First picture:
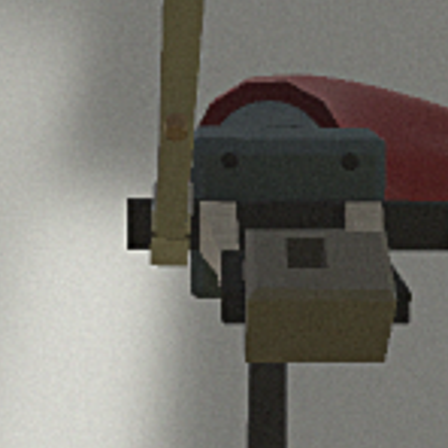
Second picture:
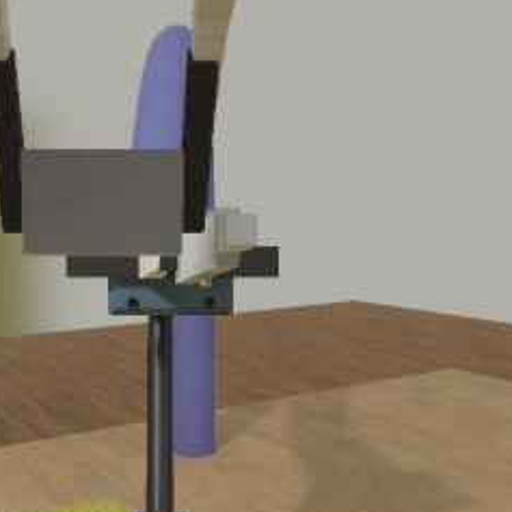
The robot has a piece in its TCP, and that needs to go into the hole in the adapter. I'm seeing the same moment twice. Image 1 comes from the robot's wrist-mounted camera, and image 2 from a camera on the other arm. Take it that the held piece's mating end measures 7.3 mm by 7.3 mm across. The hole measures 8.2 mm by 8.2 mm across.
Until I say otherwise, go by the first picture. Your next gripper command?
Tilt the piece's back end 4° to the left and 4° further from the camera, pivoting on its leading end. Move the piece 27.4 mm to the right and 6.2 mm further from the camera. Then push it straight in.
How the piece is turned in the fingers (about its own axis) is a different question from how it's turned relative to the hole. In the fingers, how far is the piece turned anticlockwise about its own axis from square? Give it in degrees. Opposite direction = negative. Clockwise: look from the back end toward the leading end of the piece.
0
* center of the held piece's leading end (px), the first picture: (169, 252)
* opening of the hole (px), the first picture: (306, 252)
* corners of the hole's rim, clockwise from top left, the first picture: (285, 237), (324, 237), (327, 268), (287, 267)
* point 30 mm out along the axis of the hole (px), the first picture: (317, 142)
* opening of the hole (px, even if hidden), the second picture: (117, 204)
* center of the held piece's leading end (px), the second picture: (241, 229)
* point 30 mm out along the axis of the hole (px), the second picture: (118, 215)
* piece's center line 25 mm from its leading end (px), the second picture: (218, 242)
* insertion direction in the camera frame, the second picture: [0.00, 0.14, -0.99]
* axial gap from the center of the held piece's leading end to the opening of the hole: 5.5 mm
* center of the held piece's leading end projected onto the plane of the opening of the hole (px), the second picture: (245, 228)
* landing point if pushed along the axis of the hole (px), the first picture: (170, 270)
